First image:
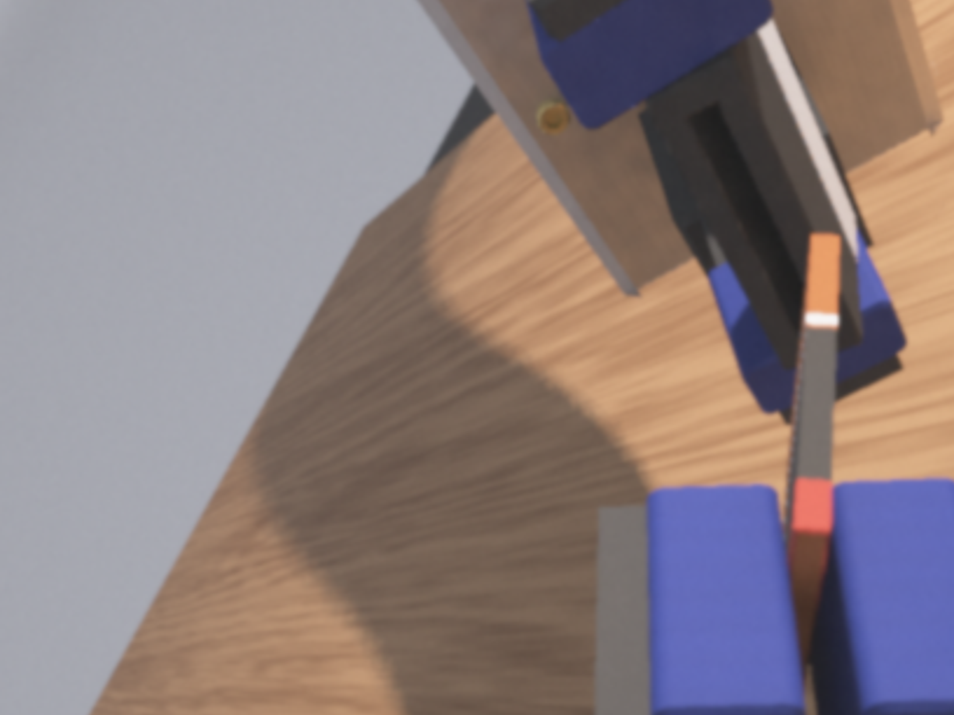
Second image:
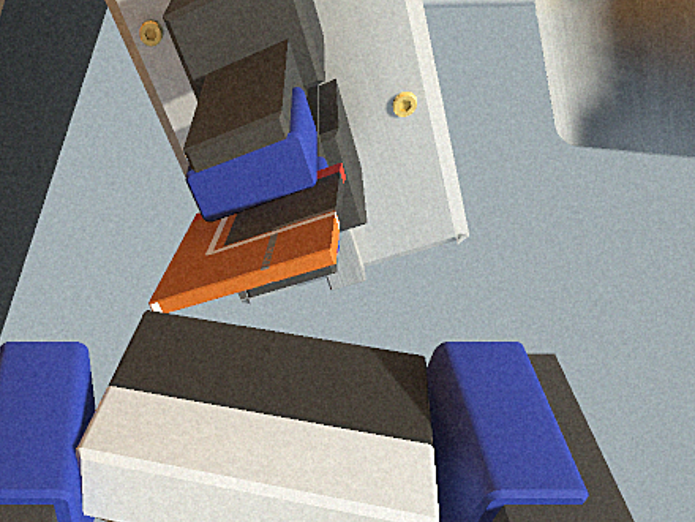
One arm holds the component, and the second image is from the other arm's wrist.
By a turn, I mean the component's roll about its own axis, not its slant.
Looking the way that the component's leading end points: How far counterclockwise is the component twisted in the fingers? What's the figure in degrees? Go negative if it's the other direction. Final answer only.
-0.5

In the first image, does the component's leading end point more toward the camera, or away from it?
away
